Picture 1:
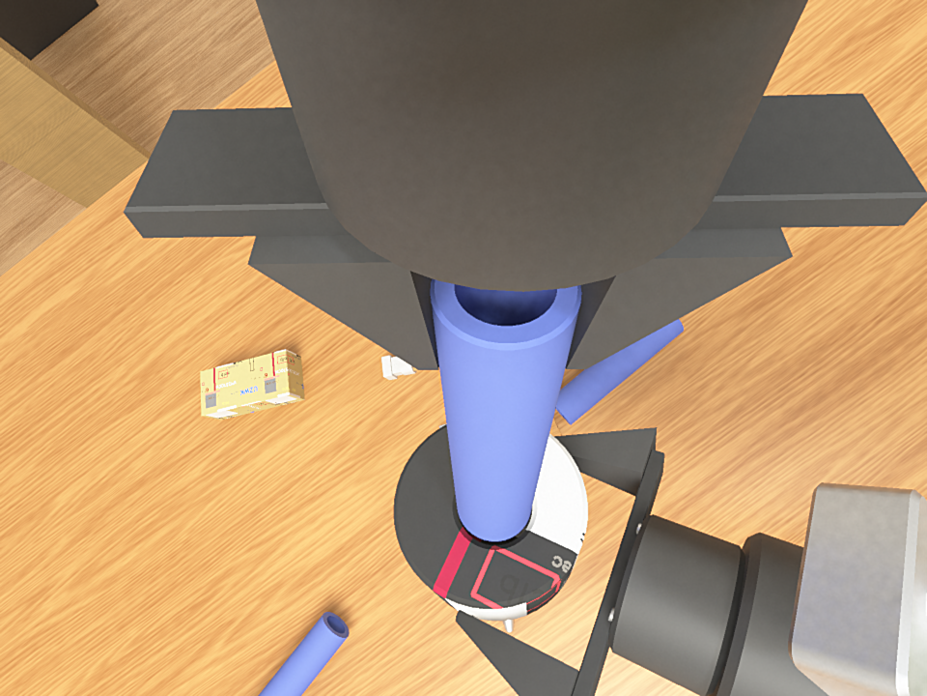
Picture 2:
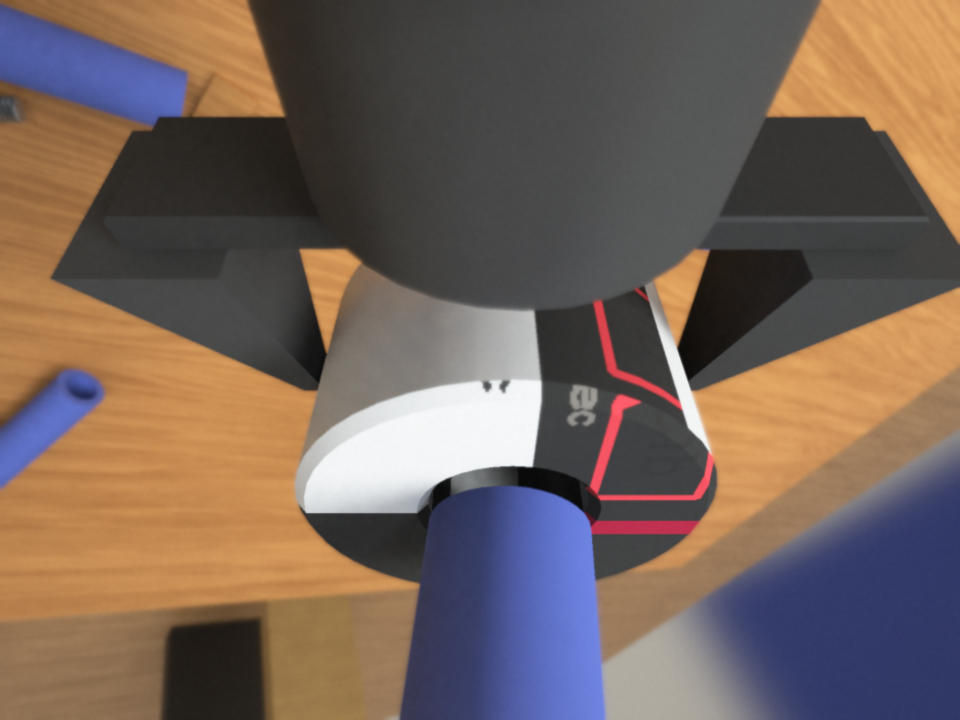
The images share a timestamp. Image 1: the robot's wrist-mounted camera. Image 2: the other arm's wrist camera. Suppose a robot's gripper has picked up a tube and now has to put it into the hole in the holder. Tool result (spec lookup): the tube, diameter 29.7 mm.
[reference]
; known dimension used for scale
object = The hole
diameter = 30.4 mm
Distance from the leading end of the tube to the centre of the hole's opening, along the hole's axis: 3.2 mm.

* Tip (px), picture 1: (494, 502)
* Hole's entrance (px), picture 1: (494, 505)
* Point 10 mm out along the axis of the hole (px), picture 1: (493, 498)
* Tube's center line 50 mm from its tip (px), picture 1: (496, 452)
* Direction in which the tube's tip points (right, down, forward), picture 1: [0.03, 0.57, 0.82]
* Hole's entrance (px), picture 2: (508, 514)
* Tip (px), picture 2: (509, 530)
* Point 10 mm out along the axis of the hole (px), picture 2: (510, 566)
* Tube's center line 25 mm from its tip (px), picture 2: (503, 681)
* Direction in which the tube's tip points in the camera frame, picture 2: [0.07, -0.70, 0.71]
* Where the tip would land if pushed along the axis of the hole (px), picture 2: (508, 514)
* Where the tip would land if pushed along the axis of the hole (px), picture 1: (494, 505)
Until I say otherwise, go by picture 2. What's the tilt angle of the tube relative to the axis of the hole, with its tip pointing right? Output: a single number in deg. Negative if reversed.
4
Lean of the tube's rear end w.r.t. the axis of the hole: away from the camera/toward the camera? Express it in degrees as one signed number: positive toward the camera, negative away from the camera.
3
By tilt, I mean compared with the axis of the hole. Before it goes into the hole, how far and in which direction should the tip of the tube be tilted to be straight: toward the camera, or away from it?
3° toward the camera
